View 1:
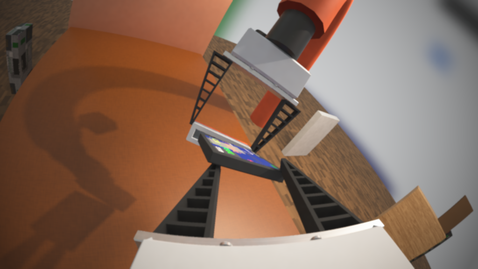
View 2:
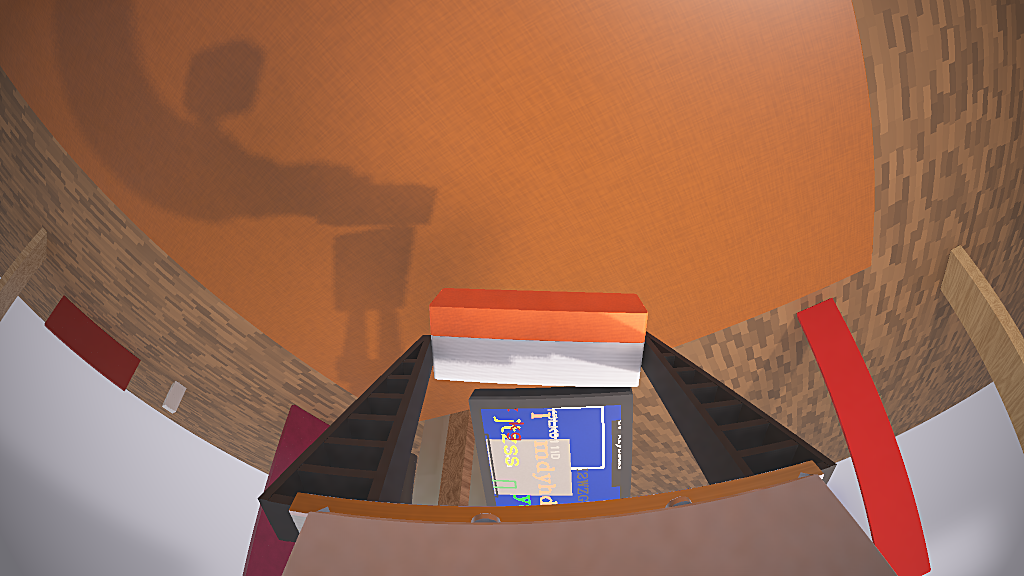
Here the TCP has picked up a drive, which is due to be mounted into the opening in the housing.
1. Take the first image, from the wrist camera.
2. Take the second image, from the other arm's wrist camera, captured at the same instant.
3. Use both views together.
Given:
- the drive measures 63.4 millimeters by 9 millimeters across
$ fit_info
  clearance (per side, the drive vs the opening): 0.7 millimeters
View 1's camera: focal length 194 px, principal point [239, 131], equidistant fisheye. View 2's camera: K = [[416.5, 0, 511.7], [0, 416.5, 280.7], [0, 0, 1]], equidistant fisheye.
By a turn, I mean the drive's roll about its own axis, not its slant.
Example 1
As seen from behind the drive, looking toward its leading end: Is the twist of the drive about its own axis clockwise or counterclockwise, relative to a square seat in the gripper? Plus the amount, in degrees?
20.7° clockwise
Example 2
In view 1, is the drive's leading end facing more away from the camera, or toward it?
away
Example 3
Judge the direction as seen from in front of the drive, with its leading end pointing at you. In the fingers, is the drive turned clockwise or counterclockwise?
counterclockwise
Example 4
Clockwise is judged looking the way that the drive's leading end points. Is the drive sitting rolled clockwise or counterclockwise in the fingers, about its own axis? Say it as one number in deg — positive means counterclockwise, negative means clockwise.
-20.7
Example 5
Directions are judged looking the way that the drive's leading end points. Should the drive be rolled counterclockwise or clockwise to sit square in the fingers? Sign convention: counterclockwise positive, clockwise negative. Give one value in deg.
20.7
